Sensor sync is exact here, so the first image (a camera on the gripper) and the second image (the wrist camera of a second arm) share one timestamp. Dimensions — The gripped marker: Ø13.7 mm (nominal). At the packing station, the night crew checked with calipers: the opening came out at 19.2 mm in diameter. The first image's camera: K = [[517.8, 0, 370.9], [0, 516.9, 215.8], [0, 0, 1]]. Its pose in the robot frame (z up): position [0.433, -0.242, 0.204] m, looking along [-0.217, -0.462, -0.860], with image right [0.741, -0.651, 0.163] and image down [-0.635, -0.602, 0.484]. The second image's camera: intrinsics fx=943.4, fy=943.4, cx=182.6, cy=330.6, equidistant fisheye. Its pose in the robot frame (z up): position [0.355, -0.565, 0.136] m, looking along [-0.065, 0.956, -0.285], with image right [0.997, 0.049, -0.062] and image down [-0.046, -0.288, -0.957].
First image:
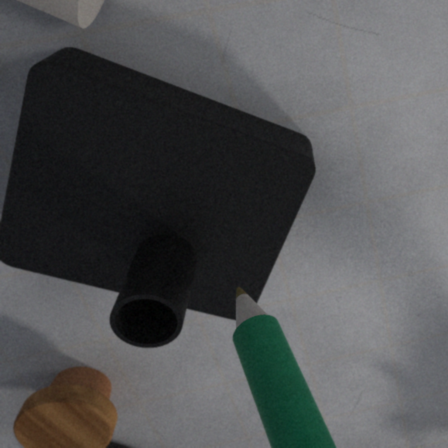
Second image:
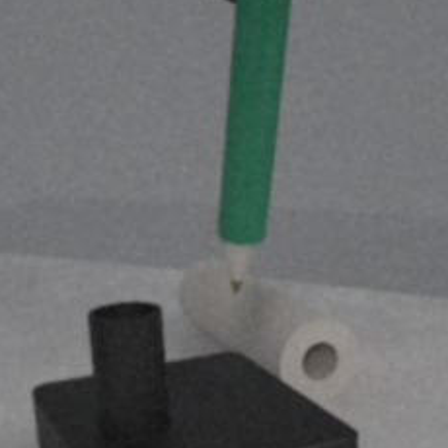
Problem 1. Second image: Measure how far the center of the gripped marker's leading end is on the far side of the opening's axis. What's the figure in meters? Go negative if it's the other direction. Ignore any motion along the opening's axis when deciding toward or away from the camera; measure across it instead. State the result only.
-0.0121
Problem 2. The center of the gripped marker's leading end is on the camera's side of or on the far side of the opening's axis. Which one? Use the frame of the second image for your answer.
camera's side
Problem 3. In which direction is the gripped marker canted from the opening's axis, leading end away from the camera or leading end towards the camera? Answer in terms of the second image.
away
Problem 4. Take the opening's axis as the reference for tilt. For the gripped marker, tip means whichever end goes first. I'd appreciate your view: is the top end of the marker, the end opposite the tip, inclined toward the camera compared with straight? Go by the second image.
Yes
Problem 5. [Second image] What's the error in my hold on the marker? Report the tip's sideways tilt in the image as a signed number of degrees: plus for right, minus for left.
-6°
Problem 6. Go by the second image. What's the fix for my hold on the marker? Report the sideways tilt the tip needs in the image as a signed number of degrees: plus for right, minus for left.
6°
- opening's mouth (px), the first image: (146, 322)
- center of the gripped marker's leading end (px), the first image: (238, 288)
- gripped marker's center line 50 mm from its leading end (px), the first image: (293, 422)
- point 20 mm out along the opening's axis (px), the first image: (132, 366)
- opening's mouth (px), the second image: (124, 311)
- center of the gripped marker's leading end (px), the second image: (235, 291)
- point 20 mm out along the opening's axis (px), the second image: (119, 246)
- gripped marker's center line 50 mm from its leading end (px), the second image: (251, 129)
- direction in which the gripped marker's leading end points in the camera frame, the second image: [-0.05, 0.82, 0.57]
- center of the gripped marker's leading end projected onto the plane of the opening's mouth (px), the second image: (236, 314)
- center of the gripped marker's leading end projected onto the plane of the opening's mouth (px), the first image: (239, 276)
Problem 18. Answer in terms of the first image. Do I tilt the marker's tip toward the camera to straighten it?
No.
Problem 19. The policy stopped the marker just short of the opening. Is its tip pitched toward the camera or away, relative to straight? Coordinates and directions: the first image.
Its tip is pitched toward the camera.
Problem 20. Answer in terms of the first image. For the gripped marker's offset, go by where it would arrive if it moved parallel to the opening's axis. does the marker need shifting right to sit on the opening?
no
